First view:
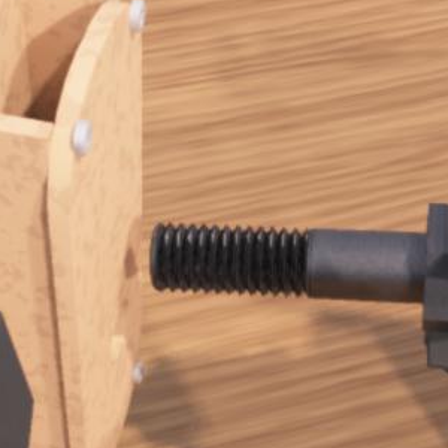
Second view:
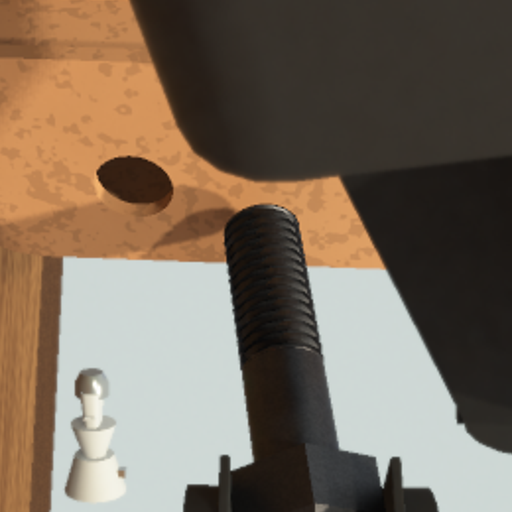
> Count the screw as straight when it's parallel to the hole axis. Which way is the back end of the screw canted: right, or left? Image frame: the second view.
It's canted right.

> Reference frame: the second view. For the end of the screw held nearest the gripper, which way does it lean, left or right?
right

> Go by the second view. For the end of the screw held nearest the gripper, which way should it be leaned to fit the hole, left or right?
left

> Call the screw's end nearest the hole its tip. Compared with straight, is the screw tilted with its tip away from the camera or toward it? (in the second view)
It's tilted with its tip toward the camera.

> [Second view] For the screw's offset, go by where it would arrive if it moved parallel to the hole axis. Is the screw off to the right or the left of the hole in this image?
The right

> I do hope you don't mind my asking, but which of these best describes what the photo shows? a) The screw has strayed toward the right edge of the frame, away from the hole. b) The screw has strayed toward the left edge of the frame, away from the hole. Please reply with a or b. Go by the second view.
a

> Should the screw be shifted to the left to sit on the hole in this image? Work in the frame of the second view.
Yes
